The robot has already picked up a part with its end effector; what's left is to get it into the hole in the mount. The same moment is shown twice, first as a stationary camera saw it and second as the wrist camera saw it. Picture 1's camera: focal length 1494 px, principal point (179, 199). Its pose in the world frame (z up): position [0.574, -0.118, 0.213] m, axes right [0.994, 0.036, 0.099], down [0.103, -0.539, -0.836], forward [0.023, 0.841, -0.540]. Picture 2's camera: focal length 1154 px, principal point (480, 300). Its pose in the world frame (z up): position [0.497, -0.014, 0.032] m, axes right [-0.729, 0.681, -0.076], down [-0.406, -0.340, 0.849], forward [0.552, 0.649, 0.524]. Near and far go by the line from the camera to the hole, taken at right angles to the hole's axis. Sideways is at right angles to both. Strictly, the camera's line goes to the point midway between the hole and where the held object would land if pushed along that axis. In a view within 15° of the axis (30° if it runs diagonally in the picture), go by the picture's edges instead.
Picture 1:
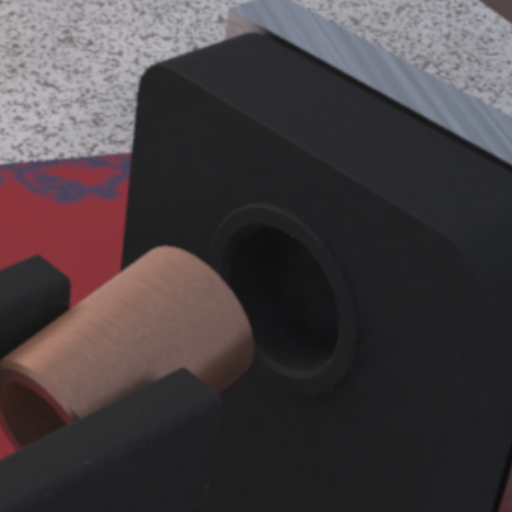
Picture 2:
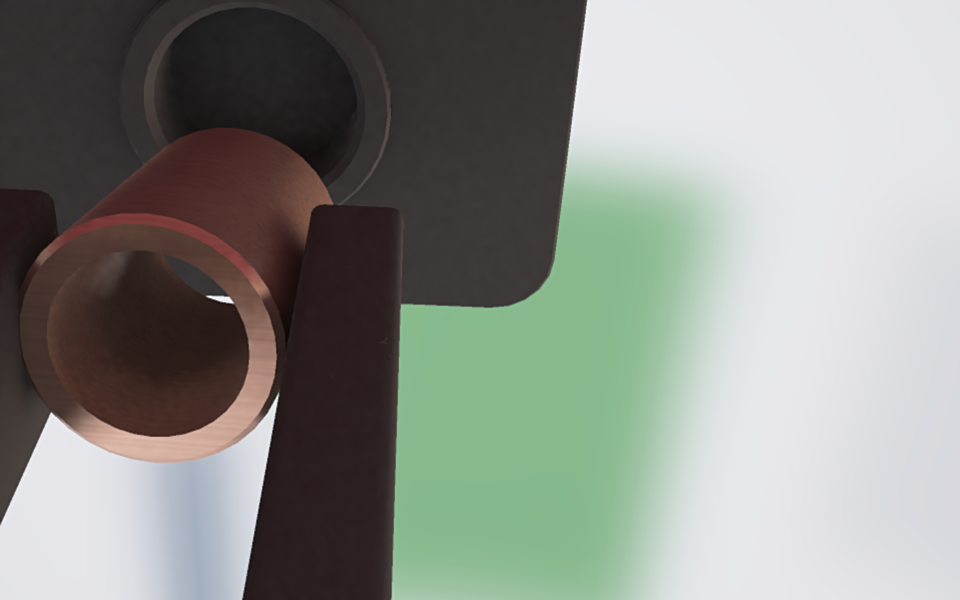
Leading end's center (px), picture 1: (196, 312)
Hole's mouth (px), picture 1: (278, 301)
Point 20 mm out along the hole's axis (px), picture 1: (178, 351)
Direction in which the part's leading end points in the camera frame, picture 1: [0.68, -0.49, 0.55]
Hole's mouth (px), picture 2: (255, 109)
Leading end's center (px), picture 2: (234, 231)
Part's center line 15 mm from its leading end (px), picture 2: (195, 282)
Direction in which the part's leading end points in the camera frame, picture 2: [0.03, -0.36, 0.93]
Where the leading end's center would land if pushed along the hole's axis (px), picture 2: (255, 157)
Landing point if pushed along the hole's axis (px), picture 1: (284, 270)
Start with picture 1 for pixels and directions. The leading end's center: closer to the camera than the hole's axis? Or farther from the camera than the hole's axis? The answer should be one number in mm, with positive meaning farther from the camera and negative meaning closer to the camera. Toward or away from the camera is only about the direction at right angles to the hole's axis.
-4.5
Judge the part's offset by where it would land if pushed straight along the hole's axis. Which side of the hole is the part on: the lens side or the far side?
the lens side
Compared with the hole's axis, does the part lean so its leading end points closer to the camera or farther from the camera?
Closer
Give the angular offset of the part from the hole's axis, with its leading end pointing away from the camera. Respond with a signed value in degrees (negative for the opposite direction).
-5
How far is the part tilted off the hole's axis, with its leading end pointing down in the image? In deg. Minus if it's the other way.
-10
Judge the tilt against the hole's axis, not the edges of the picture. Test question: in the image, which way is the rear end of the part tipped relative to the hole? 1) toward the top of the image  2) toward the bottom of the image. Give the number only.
2
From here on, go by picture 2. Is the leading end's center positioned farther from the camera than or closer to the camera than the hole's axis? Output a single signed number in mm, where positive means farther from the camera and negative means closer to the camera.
+5.7
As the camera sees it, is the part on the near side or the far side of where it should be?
the far side
